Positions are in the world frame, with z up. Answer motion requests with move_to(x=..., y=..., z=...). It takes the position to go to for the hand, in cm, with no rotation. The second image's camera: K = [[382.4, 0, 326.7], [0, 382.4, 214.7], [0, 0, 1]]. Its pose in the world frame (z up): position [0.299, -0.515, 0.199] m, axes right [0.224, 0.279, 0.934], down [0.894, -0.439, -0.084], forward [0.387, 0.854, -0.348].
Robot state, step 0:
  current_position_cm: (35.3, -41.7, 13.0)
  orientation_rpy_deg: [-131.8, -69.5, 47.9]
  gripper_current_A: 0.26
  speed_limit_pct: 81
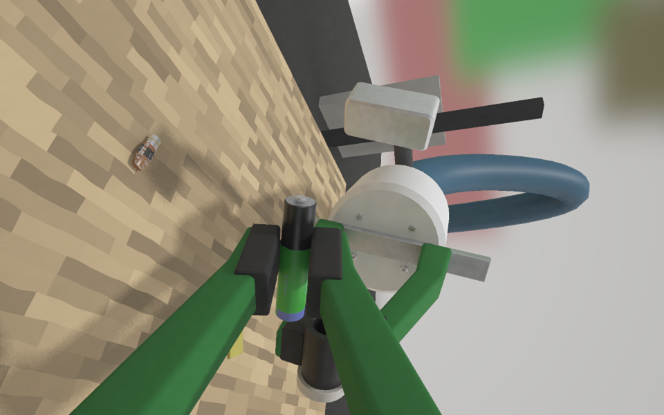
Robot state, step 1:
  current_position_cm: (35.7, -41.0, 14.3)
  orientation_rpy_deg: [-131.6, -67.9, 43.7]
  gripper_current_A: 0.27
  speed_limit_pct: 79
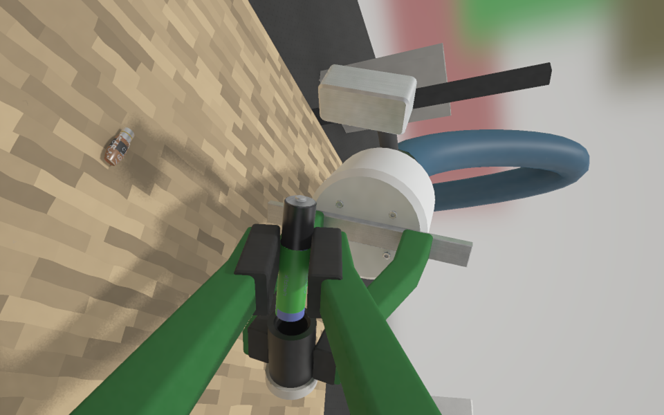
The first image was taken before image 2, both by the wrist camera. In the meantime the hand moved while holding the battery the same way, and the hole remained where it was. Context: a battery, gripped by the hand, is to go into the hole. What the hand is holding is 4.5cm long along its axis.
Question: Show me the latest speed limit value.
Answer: 79%
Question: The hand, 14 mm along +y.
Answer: move_to(x=35.7, y=-39.6, z=14.3)
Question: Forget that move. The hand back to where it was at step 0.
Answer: move_to(x=35.3, y=-41.7, z=13.0)
